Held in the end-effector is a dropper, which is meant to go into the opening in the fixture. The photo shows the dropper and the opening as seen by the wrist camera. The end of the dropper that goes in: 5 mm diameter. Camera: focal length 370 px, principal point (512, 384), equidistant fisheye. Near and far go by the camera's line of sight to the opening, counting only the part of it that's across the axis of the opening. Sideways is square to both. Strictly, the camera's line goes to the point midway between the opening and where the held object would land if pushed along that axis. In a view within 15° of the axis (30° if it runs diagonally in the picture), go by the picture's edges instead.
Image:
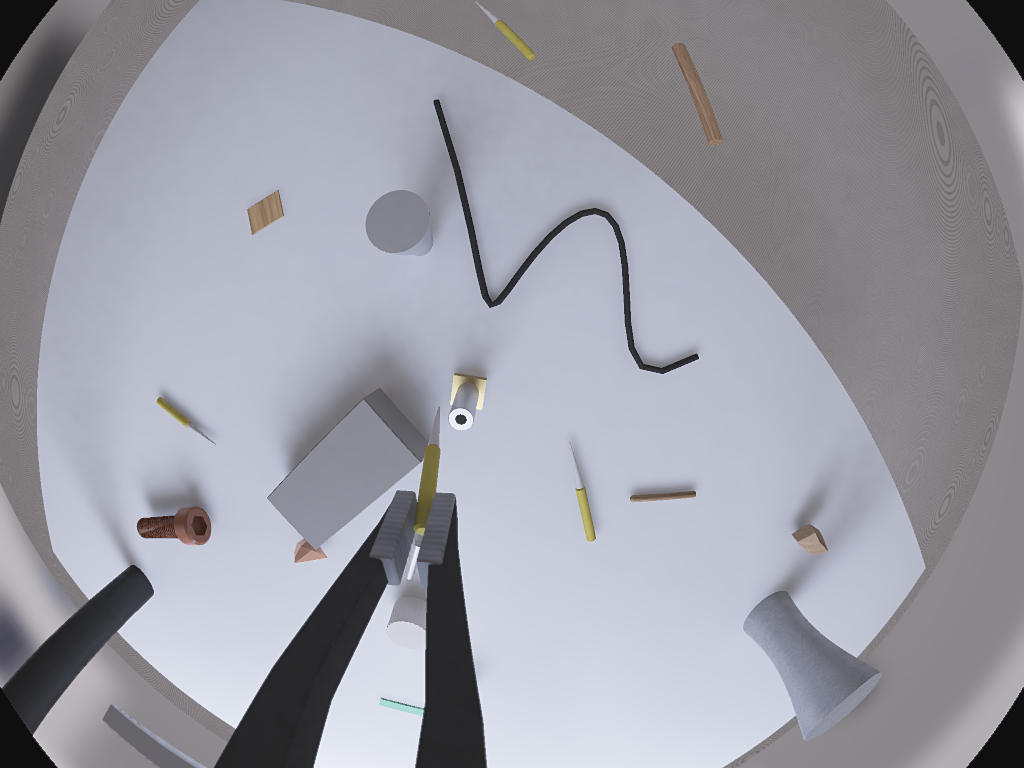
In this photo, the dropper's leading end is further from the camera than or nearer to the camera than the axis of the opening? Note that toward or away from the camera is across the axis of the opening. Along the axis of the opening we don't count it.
Nearer
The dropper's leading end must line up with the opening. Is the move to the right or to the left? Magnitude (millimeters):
Right, 11.5 mm
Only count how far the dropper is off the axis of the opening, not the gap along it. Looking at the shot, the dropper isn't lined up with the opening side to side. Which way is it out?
Left
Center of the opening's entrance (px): (460, 419)
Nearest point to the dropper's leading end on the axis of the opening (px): (460, 421)
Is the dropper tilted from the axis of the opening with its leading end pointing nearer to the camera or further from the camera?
Nearer
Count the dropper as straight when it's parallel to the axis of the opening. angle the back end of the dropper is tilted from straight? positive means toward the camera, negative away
-6°
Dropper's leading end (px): (439, 407)
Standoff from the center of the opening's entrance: 1.9 mm
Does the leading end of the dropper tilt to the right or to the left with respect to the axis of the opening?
Left
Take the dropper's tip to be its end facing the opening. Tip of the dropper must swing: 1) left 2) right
2
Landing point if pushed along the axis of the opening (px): (439, 405)
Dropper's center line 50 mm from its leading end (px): (428, 484)
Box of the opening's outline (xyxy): [455, 414, 466, 424]
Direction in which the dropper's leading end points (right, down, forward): [-0.08, -0.50, 0.86]
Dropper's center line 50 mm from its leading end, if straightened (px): (414, 468)
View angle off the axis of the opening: 28°
